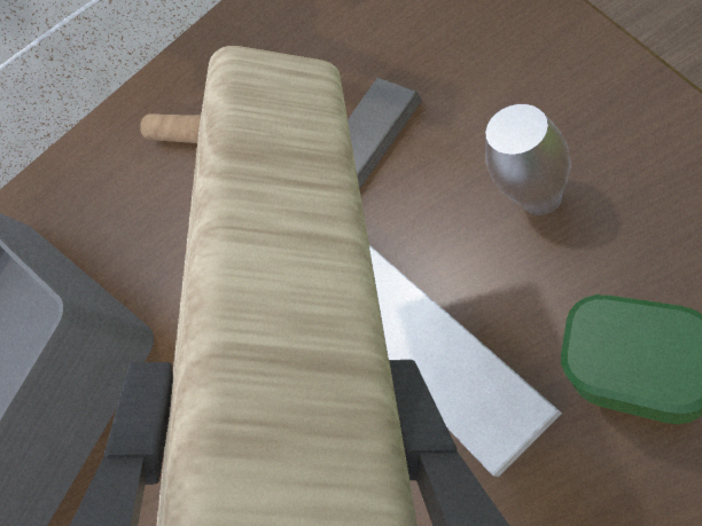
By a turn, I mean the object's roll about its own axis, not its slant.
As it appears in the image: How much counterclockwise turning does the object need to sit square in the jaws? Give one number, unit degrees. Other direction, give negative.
10
